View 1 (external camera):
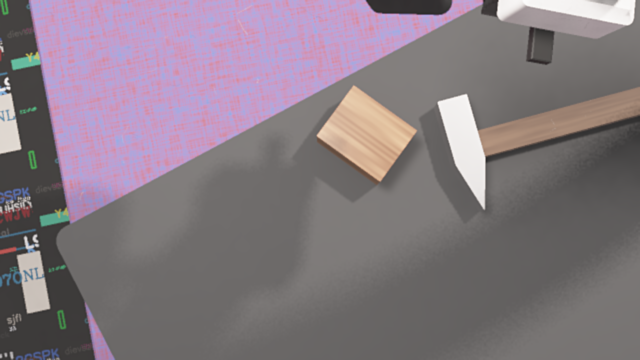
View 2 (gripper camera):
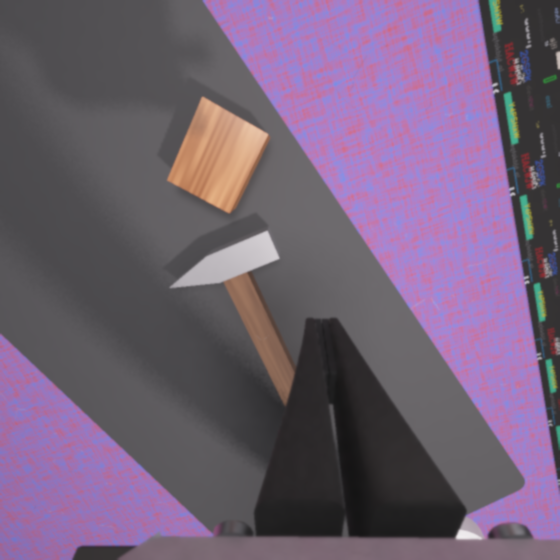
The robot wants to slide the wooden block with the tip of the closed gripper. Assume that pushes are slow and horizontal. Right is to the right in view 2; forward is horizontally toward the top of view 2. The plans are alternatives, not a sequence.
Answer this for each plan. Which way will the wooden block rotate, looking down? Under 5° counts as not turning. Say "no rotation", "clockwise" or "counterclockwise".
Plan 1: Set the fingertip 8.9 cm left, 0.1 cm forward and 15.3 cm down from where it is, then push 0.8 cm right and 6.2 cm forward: clockwise
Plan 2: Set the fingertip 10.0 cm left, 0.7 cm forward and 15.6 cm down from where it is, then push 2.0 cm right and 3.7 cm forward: clockwise
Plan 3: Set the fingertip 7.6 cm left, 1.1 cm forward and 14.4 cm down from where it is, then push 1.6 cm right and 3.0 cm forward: no rotation
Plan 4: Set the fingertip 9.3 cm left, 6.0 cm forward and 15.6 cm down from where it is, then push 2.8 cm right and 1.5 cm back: counterclockwise
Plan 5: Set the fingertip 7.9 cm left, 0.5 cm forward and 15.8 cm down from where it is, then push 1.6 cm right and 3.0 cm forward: no rotation
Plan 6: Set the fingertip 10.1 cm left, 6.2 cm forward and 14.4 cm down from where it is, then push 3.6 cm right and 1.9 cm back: counterclockwise
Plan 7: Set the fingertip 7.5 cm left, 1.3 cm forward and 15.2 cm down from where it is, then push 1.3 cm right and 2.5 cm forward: no rotation
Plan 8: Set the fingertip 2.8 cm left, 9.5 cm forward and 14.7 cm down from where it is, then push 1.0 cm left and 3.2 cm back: clockwise
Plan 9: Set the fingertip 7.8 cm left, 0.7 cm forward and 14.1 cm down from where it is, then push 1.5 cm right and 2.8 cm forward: no rotation
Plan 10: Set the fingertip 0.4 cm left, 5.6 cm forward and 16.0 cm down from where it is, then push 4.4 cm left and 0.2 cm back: counterclockwise
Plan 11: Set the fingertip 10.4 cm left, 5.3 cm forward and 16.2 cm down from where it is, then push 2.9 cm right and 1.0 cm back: counterclockwise
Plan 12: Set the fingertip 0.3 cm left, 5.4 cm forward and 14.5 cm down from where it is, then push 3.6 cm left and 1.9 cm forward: counterclockwise
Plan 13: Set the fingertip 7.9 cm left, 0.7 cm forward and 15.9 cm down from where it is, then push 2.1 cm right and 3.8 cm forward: no rotation
